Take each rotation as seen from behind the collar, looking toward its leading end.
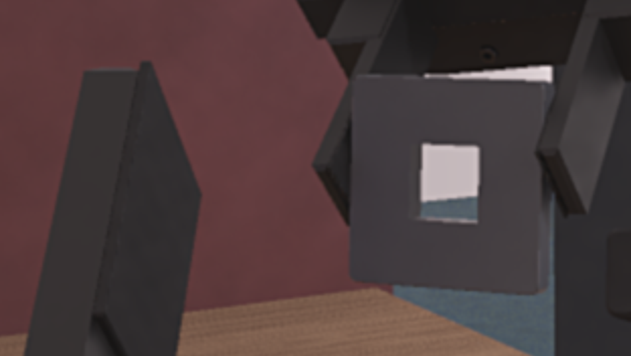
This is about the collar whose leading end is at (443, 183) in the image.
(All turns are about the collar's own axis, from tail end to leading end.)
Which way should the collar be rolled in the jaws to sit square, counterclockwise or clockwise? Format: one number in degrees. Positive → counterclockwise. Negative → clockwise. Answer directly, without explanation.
-6
